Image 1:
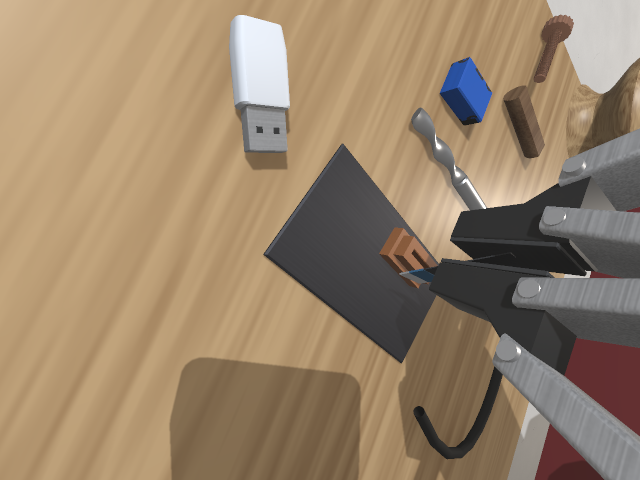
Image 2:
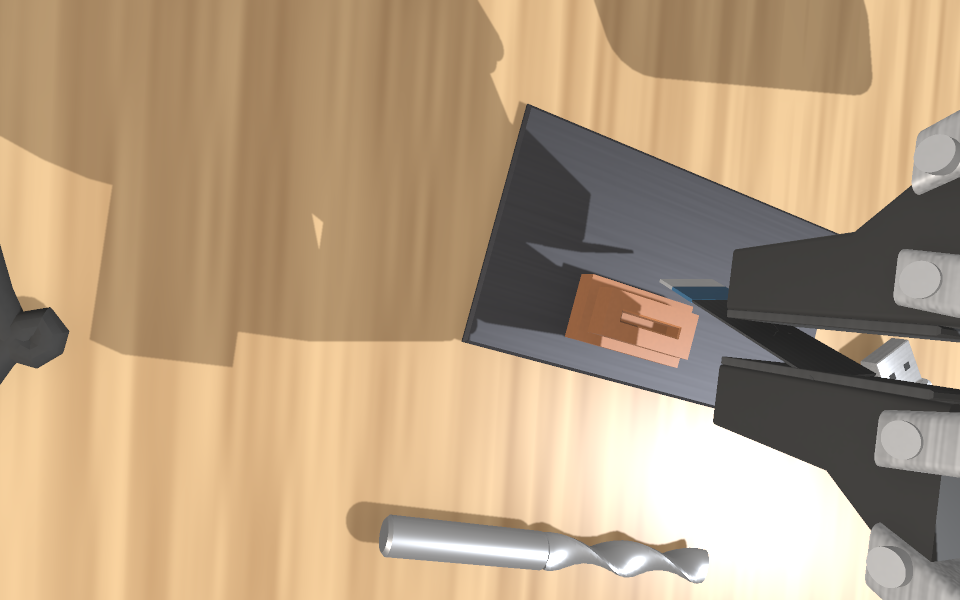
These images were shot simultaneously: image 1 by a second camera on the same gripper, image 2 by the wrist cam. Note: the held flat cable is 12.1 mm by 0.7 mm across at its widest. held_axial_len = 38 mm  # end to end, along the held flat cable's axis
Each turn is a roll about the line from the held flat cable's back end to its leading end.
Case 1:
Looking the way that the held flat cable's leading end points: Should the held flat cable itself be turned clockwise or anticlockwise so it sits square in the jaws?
clockwise
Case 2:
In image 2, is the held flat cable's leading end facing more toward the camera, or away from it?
away
